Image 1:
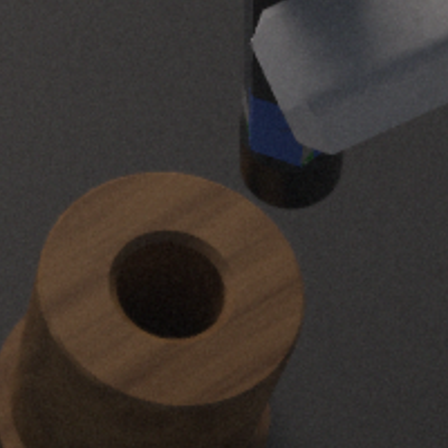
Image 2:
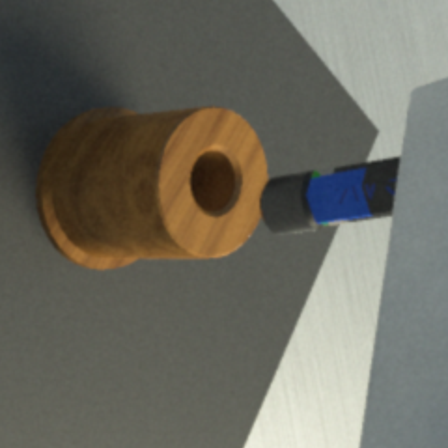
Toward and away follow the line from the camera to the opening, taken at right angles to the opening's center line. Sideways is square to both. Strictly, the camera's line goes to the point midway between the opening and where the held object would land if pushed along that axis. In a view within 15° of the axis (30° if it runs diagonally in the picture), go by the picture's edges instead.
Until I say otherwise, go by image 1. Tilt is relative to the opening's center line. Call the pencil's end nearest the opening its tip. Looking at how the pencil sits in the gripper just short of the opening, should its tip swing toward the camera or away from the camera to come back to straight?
Its tip should swing 6.5° toward the camera.
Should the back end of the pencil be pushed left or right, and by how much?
Right, 8.9°
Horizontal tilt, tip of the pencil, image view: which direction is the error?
Right
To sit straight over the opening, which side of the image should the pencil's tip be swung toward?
Left
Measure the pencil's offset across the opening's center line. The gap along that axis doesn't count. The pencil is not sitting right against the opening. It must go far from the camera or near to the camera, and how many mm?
Near to the camera, by 5.2 mm.
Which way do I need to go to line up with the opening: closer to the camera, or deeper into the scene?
Closer to the camera.
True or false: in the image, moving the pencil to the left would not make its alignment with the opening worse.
True
